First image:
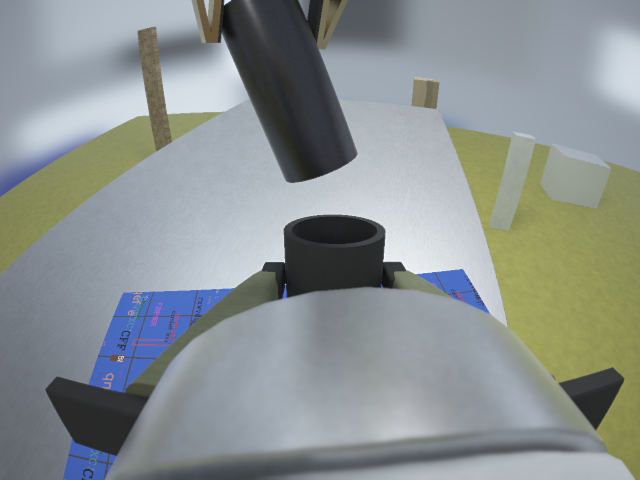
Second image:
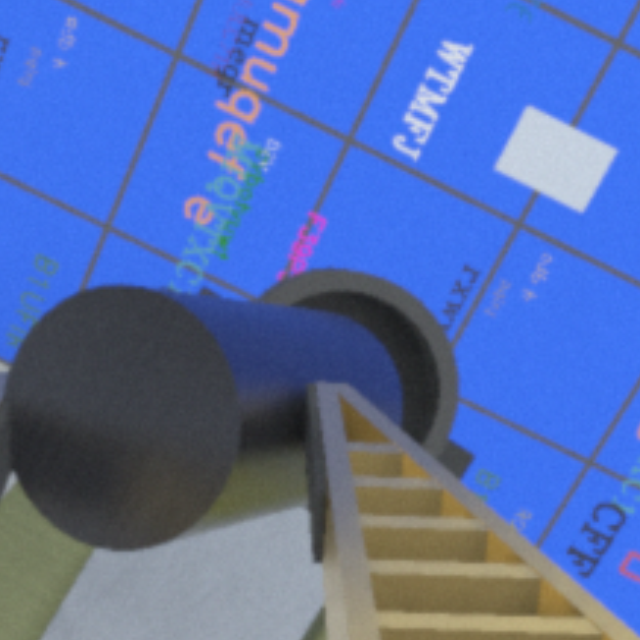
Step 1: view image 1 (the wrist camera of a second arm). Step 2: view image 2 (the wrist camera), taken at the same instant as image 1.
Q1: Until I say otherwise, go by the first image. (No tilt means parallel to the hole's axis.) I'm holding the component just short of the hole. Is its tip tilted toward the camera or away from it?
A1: Away from the camera.

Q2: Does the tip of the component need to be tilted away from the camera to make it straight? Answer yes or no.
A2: no

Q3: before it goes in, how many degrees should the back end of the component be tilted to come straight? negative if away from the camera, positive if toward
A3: -8°

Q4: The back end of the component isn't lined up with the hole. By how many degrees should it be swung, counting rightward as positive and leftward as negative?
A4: +21°

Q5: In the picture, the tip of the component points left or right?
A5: right

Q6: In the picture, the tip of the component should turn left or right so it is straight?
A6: left

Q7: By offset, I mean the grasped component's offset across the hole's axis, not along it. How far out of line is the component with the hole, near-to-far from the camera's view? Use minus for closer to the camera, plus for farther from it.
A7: -3.0 mm

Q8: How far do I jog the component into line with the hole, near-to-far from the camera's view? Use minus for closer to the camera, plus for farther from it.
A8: +3.0 mm

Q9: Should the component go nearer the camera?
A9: No

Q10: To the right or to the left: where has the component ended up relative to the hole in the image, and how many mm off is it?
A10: To the left, 5.4 mm
